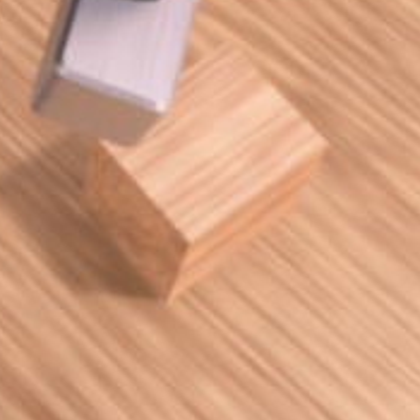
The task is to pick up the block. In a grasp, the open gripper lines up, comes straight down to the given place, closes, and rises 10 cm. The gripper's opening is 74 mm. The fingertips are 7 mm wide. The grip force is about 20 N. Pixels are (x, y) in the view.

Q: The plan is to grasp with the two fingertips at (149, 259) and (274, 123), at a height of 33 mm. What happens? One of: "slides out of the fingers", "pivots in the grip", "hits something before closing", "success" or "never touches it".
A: success
